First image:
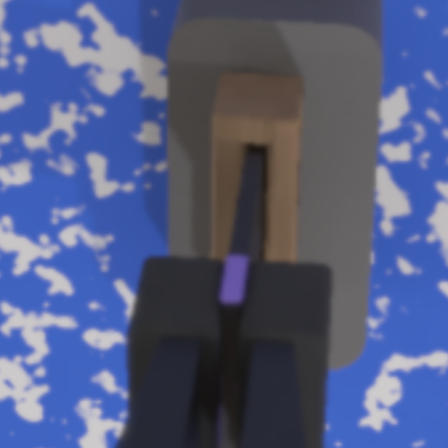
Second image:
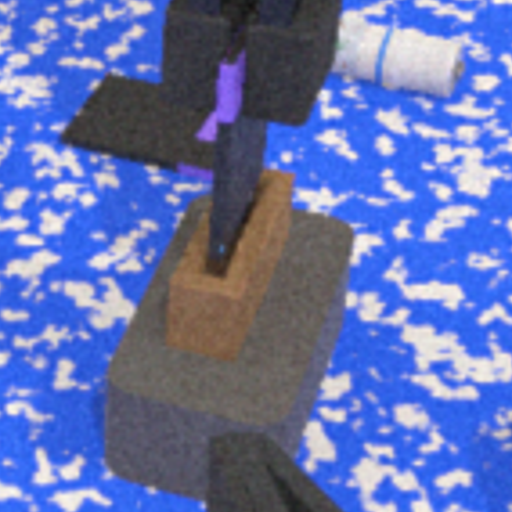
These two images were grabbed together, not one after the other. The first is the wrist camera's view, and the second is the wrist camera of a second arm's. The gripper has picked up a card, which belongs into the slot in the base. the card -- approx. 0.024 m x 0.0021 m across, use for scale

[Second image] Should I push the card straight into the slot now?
Yes. It's lined up and straight, so push it straight in.
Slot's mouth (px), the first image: [253, 236]
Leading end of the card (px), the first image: [251, 241]
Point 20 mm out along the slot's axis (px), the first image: [240, 326]
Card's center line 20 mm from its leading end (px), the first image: [238, 333]
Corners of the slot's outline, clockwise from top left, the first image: [242, 144], [268, 145], [263, 323], [238, 321]
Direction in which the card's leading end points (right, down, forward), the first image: [0.01, -0.49, 0.87]
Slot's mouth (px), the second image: [235, 224]
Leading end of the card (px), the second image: [236, 213]
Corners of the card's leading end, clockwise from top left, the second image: [250, 166], [264, 169], [221, 262], [206, 259]
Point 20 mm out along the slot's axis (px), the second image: [244, 109]
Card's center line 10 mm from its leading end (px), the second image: [240, 156]
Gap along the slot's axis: 1.8 mm
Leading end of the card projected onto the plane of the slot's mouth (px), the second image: [235, 222]
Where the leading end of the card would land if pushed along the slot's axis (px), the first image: [252, 234]
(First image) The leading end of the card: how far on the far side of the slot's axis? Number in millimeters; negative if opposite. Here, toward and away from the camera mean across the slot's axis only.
-0.3
